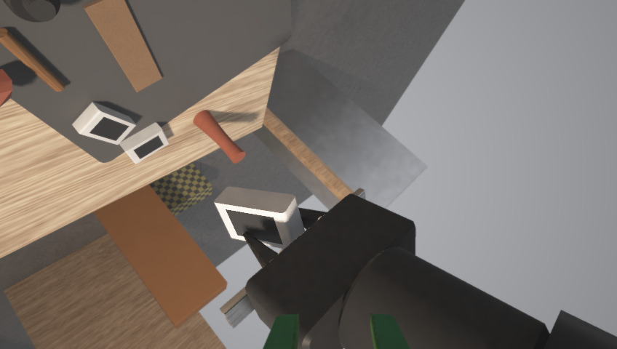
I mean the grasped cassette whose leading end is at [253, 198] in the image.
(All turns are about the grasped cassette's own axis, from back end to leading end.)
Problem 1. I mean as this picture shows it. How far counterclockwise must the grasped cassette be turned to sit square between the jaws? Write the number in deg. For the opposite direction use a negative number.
-23

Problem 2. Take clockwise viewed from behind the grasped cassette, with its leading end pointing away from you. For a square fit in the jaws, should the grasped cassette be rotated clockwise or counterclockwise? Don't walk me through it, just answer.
counterclockwise

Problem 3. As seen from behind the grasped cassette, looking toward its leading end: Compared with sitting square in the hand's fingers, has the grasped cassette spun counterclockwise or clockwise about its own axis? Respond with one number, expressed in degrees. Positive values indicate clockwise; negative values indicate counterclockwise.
23

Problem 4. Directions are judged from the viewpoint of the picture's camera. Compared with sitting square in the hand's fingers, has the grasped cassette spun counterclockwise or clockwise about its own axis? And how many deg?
counterclockwise, 23 degrees
